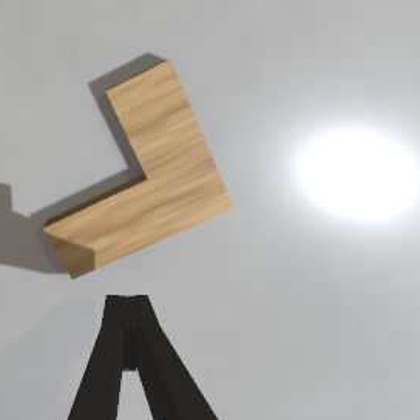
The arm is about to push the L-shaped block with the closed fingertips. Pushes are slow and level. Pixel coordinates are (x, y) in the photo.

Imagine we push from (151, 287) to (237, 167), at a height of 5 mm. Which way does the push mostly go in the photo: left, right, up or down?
up

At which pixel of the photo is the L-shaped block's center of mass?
(143, 183)

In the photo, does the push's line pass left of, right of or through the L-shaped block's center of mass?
Right of it

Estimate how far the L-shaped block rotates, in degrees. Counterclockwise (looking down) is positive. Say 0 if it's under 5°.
21
